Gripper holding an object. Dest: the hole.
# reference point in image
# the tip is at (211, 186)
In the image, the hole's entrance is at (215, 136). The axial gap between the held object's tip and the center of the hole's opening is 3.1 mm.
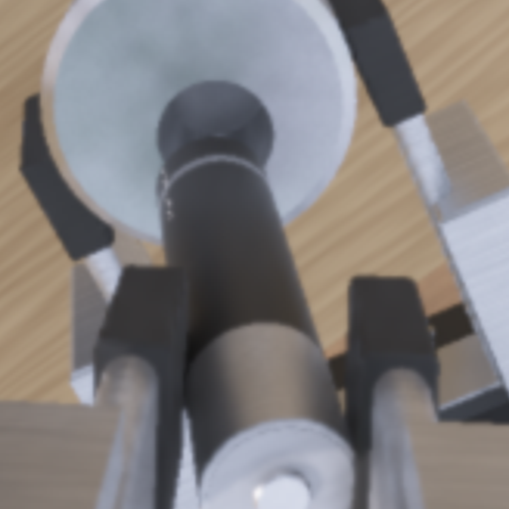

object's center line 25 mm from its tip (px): (232, 276)
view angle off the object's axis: 30.9 deg
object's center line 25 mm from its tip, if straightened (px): (211, 256)
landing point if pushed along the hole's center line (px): (211, 178)
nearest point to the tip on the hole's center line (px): (215, 143)
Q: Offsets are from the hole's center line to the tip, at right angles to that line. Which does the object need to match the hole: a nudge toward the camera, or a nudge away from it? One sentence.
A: It needs a nudge toward the camera.
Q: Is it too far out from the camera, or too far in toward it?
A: Too far out from the camera, 7.2 mm.
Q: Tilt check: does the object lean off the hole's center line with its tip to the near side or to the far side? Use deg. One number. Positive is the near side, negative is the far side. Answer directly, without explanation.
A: 7.4
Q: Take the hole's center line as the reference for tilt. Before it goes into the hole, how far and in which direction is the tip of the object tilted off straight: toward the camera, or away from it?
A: 7.4° toward the camera
